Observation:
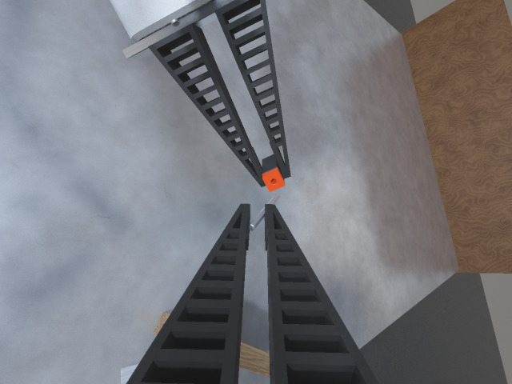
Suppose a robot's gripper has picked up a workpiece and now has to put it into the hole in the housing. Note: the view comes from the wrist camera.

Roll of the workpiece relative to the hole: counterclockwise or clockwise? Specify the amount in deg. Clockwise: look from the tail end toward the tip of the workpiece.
Can't tell exactly from this view: somewhere between 55 deg clockwise and 5 deg clockwise. I'd look again from closer, or from another side.
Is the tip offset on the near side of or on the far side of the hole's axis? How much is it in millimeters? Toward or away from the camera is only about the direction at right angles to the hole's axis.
4 mm to the far side
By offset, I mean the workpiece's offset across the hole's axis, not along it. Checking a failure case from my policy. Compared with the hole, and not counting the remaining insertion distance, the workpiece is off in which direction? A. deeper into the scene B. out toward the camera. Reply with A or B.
A
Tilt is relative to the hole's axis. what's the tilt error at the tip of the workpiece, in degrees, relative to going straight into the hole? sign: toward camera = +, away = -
-14°
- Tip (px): [277, 196]
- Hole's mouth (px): [273, 181]
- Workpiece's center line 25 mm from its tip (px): [267, 208]
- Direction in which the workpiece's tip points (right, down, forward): [0.32, -0.29, 0.90]
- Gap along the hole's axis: 16 mm
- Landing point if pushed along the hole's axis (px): [276, 185]
